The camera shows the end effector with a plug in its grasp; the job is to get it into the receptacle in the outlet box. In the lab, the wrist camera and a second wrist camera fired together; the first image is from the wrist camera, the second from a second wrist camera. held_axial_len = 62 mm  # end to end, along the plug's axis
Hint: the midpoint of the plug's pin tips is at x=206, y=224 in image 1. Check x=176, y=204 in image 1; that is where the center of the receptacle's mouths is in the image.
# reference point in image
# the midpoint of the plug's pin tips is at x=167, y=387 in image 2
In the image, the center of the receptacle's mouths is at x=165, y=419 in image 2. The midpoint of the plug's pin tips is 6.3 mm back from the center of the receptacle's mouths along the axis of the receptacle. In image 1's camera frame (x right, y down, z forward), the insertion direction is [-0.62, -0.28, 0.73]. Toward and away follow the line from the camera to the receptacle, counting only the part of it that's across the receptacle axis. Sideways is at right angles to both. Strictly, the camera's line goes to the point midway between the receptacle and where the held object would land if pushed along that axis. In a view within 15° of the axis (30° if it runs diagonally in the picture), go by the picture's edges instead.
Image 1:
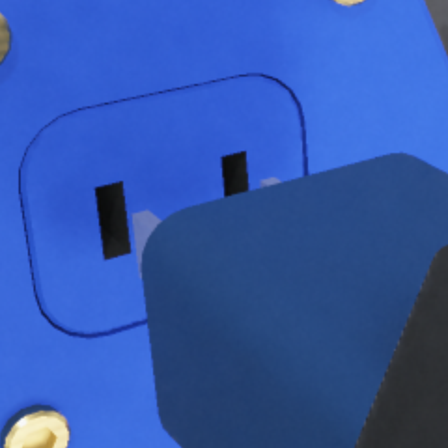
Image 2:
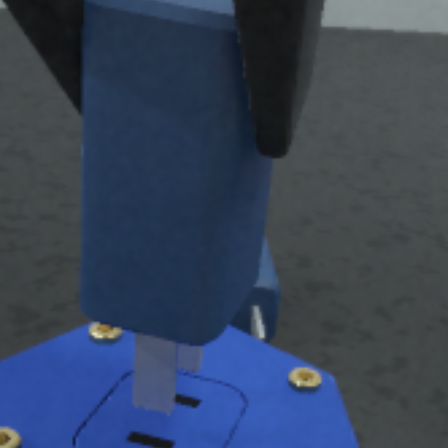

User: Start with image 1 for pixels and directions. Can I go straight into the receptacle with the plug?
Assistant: Yes. It's lined up and straight, so guide it straight in.
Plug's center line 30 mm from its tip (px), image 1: x=376, y=350
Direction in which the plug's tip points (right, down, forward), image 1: [-0.62, -0.28, 0.73]
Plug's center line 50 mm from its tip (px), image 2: x=190, y=82
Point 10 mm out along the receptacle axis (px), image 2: x=168, y=369
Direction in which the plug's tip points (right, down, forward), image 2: [-0.16, 0.87, 0.47]
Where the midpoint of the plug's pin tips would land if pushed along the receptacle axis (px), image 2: x=165, y=418
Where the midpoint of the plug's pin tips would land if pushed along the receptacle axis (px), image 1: x=178, y=203
